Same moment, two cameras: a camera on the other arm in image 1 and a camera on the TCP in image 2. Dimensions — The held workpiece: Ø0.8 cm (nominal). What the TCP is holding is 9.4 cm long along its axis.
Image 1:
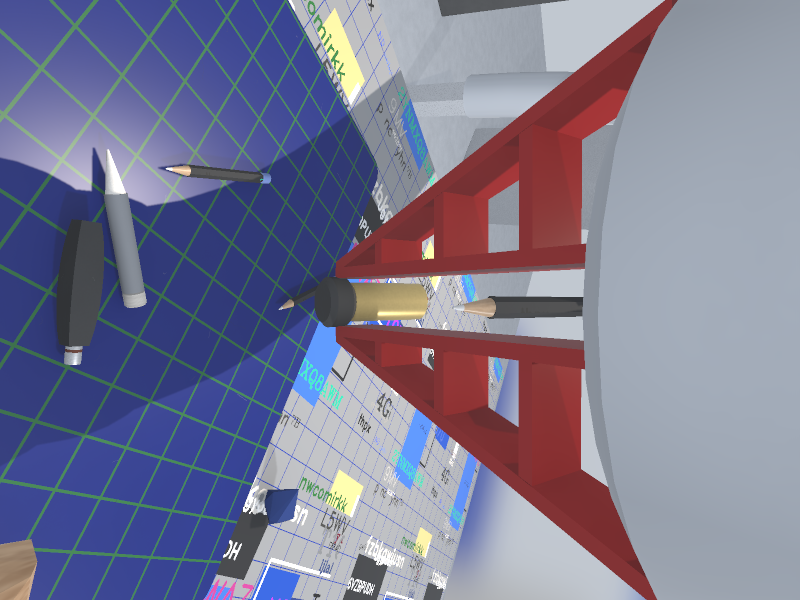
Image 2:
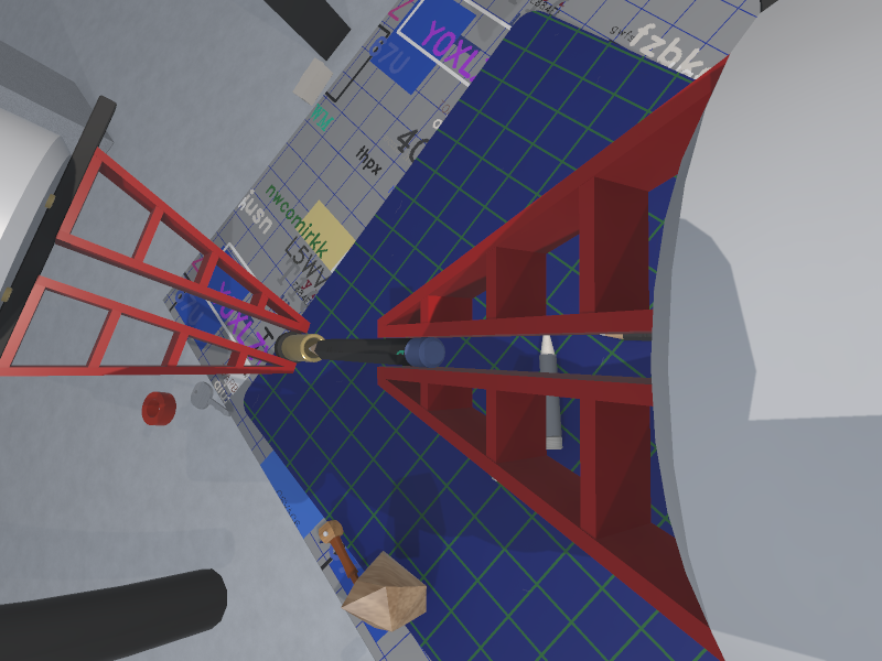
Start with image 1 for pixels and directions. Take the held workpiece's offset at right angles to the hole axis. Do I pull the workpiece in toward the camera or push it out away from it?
Push it out away from the camera, 5.4 mm.
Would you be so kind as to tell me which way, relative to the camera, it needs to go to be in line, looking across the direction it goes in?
Away from the camera
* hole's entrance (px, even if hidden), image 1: [417, 301]
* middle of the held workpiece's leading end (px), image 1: [452, 307]
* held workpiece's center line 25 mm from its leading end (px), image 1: [506, 307]
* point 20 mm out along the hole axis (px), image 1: [463, 301]
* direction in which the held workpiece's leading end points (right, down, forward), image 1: [-0.84, 0.00, -0.55]
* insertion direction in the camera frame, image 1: [-0.84, 0.00, -0.55]
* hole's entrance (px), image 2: [314, 347]
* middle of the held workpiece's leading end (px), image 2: [309, 348]
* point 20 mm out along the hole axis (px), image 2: [332, 348]
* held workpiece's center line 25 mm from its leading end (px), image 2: [333, 349]
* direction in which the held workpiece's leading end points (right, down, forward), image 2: [-0.54, 0.02, 0.84]
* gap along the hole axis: 10.6 mm
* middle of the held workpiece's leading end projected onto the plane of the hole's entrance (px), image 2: [300, 348]
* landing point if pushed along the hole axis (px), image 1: [427, 308]
